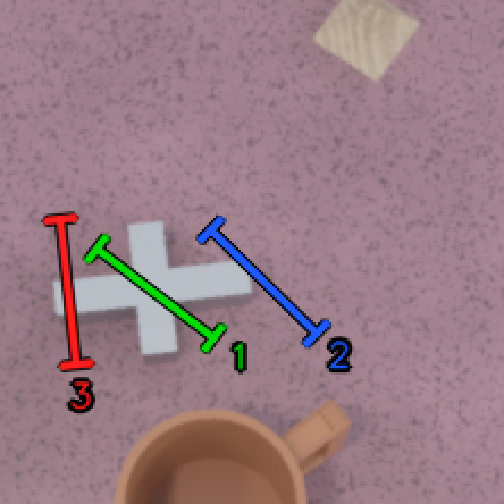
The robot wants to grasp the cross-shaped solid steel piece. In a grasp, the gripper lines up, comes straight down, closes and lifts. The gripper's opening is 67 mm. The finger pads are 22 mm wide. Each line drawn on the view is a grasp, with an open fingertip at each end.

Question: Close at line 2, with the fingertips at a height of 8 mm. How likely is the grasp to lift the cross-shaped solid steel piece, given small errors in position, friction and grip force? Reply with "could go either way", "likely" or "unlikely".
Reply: unlikely
